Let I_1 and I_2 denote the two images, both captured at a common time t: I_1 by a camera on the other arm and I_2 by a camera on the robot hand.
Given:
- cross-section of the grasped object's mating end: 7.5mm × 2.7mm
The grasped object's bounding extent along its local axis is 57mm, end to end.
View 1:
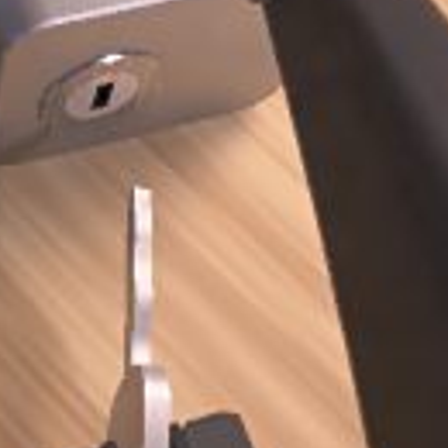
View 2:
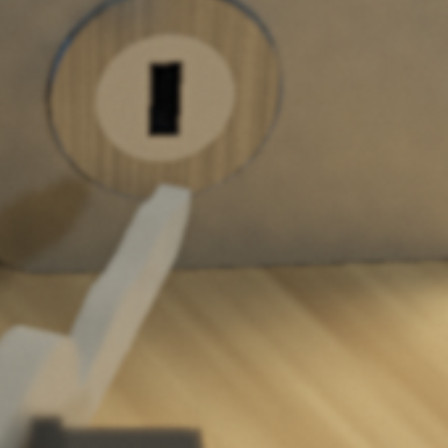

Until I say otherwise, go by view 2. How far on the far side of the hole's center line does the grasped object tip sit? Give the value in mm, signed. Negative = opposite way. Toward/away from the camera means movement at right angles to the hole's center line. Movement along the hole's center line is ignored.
-1.1
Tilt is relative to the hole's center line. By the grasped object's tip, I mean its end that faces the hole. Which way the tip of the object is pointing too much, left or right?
It points too much to the right.
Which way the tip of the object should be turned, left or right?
It should be turned to the left.
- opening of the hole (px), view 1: (102, 95)
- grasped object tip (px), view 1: (140, 191)
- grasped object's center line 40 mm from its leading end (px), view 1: (136, 420)
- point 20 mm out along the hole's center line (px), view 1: (143, 192)
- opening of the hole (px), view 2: (165, 99)
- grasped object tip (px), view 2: (174, 198)
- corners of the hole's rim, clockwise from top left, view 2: (149, 61), (183, 60), (180, 136), (147, 137)
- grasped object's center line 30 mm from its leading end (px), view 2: (65, 398)
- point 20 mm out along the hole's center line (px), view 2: (182, 206)
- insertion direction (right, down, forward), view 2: [0.01, -0.67, 0.74]
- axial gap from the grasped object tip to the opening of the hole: 20.1 mm
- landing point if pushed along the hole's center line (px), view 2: (157, 90)
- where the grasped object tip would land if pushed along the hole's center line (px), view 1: (99, 93)
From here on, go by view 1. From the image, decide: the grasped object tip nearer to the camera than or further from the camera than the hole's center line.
nearer
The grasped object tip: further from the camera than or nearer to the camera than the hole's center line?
nearer
